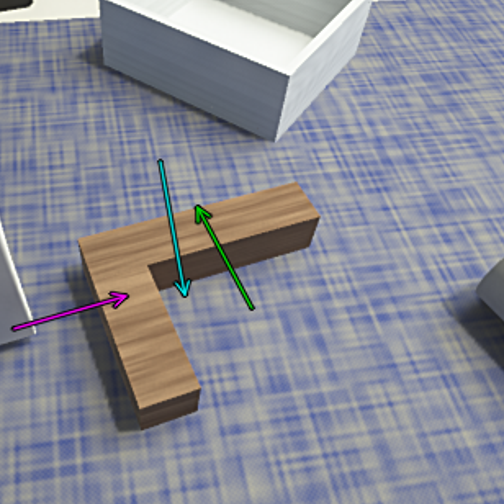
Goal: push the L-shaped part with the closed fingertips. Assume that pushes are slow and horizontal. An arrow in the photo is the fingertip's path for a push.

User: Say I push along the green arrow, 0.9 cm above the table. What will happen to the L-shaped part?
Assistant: It slides, and turns counterclockwise by about 25° (seen from above).
